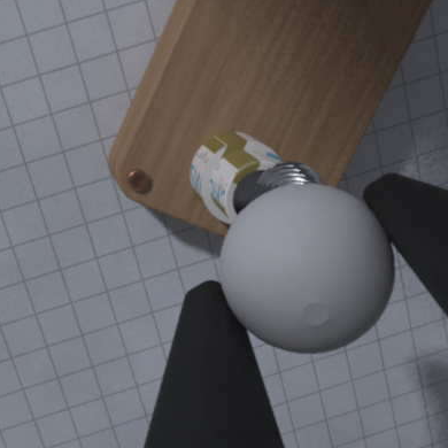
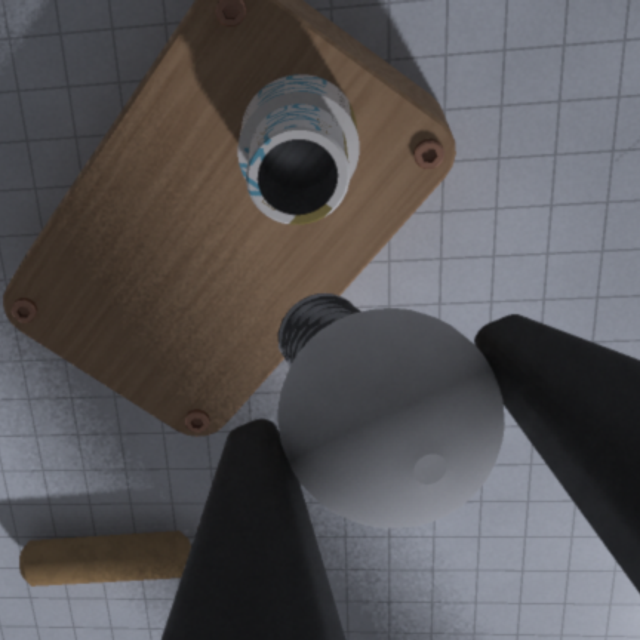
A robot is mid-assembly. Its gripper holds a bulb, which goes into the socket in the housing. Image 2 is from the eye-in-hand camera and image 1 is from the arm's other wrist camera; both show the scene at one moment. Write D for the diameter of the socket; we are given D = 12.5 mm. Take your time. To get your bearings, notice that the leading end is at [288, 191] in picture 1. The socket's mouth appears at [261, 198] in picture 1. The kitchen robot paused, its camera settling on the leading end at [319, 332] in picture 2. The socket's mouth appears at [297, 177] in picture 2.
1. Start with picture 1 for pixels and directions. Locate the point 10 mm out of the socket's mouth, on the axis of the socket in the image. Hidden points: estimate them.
[276, 211]
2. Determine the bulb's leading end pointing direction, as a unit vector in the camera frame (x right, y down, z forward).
[0.11, -0.44, 0.89]
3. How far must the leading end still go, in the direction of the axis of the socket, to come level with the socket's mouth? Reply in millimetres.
31.1 mm
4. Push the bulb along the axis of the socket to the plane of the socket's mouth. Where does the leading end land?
[237, 154]
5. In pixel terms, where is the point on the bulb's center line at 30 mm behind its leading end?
[307, 280]
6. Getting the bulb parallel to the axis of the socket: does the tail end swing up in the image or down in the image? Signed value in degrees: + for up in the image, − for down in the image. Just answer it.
+10
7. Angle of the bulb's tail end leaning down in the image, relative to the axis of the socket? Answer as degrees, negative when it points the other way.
+10
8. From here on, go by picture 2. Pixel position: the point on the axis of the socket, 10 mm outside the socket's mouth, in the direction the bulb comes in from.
[297, 200]
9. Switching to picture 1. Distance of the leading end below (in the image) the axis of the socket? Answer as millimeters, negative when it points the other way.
-9.8
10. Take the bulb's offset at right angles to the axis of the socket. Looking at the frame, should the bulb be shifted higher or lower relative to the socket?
Lower
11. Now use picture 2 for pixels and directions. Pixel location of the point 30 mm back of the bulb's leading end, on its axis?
[399, 431]
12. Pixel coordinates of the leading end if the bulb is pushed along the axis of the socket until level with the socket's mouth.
[317, 241]
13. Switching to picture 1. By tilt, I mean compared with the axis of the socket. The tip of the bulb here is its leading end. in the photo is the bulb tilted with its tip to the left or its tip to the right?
right
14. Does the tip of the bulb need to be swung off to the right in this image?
No.
